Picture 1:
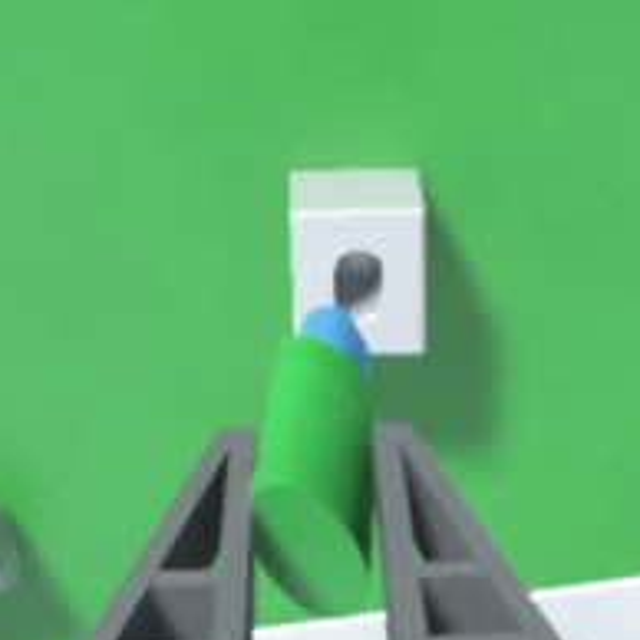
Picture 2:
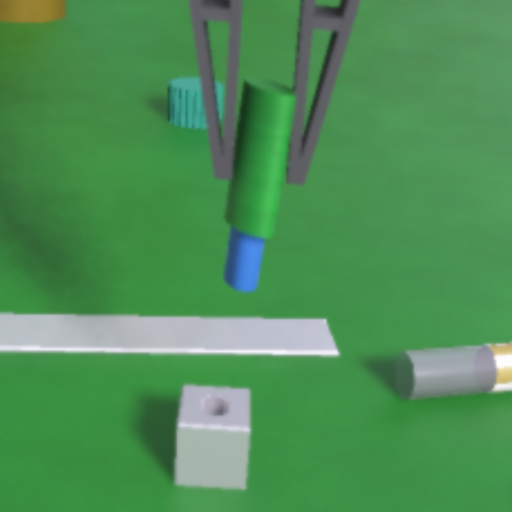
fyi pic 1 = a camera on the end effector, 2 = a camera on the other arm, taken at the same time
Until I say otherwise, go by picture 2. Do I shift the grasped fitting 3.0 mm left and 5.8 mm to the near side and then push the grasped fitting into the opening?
Not yet. That move goes the wrong way. Tilt the grasped fitting's back end 5° left and 4° to the near side, pivoting on its tip. Twist it 28° clockwise, as seen from its back end. Shift the grasped fitting 3.0 mm left and 5.8 mm to the far side. Then push it straight in.

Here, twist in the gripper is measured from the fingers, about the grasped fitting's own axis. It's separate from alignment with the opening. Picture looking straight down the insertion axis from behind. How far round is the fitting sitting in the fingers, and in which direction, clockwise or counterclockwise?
28° counterclockwise

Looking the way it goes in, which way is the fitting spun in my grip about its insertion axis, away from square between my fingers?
Counterclockwise
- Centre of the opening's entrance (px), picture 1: (359, 285)
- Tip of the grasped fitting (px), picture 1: (335, 339)
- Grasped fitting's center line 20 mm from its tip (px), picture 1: (320, 457)
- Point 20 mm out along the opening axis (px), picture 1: (366, 365)
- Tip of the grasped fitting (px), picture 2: (239, 284)
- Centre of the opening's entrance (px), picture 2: (215, 405)
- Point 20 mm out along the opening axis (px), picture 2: (221, 308)
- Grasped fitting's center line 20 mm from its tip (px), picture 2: (257, 169)
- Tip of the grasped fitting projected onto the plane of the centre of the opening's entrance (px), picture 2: (230, 422)
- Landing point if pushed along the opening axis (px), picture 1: (329, 231)

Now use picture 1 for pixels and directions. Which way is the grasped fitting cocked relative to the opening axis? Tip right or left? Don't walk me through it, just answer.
Right

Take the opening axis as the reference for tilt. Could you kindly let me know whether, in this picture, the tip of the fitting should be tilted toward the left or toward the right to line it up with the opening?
The tip should be tilted toward the left.

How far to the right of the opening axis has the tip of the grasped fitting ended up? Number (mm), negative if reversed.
-2.6

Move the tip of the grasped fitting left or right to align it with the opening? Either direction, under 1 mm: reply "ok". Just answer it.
Right
